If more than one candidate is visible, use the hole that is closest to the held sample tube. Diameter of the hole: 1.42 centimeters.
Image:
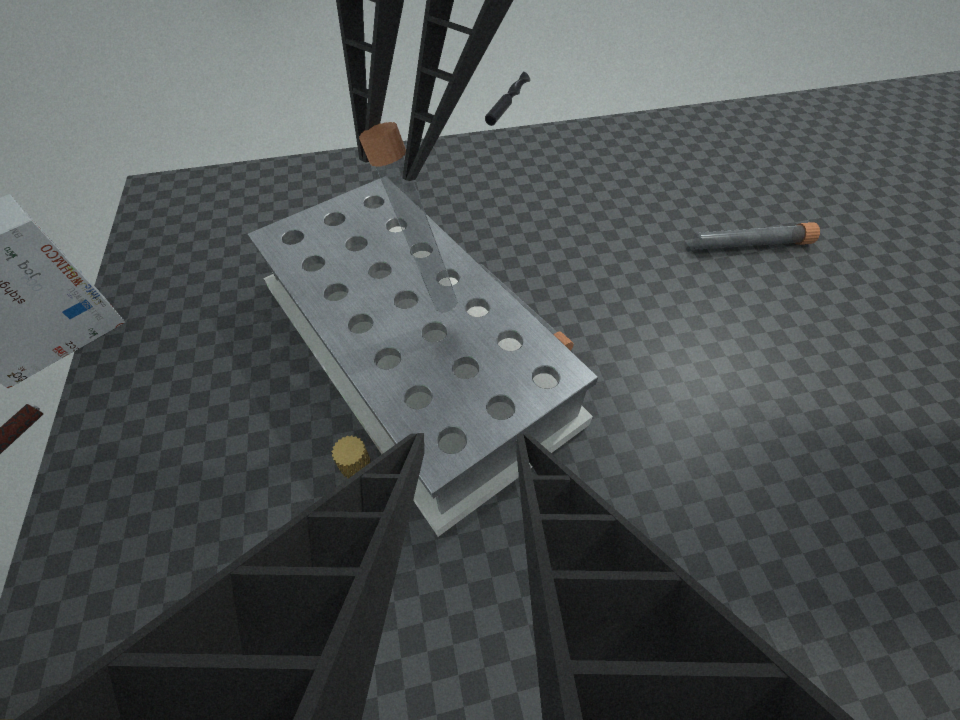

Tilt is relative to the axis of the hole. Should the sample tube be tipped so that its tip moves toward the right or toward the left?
Its tip should move toward the left.
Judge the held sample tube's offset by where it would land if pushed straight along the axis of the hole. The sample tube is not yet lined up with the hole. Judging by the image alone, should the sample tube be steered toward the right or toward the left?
Toward the left
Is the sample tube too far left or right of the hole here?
right
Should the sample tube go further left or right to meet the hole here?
left
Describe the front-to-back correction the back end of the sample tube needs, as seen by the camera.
Leaning toward the camera
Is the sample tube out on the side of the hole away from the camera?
Yes
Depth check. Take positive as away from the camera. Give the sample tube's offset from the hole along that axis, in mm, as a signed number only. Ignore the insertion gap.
+5.4
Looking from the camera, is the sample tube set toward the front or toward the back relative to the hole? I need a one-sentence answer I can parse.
It is set toward the back.
